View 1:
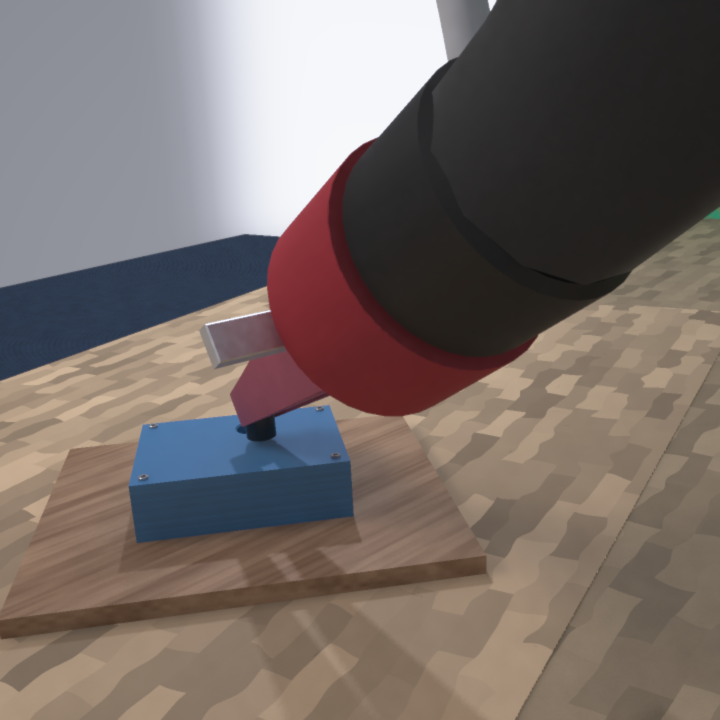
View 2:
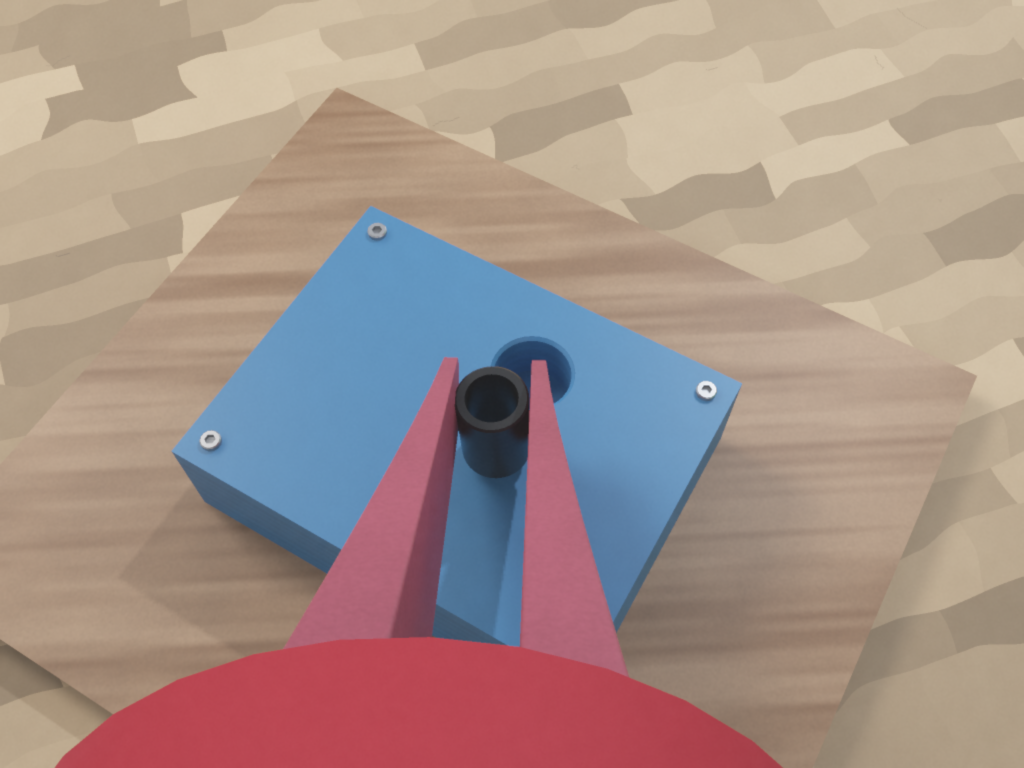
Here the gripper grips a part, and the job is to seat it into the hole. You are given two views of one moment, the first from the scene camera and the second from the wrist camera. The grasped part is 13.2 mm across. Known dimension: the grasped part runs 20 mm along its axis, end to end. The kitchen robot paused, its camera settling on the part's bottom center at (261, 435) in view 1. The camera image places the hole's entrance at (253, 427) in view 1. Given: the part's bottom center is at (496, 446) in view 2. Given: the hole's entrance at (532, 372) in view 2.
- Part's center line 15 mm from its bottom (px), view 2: (492, 411)
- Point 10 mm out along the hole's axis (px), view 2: (533, 347)
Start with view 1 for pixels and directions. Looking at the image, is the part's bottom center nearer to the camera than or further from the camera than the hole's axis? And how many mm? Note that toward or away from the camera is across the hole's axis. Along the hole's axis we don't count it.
19.1 mm nearer
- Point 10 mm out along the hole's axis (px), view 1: (251, 406)
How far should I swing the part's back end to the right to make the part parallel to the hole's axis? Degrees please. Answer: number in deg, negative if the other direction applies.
1.0
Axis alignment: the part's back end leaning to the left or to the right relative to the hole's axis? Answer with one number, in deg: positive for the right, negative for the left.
-1.0
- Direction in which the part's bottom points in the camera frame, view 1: [0.07, 0.95, 0.32]
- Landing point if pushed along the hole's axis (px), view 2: (496, 453)
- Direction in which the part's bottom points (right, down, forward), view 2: [0.03, 0.48, 0.88]
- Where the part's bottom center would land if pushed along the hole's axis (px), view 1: (262, 441)
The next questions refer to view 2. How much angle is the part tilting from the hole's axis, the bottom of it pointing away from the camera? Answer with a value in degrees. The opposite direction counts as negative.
0.7
